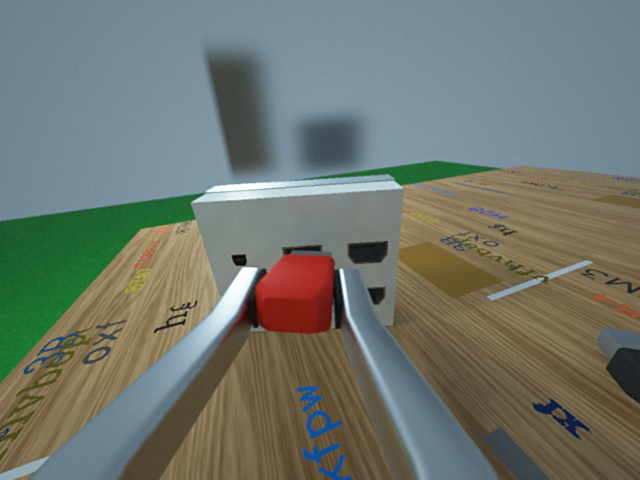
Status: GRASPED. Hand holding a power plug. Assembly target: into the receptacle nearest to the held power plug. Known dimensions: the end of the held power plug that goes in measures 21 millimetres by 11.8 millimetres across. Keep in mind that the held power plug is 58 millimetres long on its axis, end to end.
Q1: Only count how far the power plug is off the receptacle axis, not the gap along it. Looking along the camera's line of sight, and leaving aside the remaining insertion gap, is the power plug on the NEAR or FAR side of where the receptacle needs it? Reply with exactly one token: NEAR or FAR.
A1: NEAR
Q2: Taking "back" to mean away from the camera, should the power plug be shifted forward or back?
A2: back
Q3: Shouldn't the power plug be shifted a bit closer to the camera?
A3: No
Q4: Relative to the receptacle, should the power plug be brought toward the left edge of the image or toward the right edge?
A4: It should be brought toward the left edge.
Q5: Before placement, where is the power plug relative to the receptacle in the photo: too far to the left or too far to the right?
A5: It's too far to the right.
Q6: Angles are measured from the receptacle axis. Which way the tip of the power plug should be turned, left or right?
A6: It should be turned to the left.
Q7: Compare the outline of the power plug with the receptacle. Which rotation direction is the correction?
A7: Counterclockwise
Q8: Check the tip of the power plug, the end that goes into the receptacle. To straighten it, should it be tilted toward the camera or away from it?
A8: Toward the camera
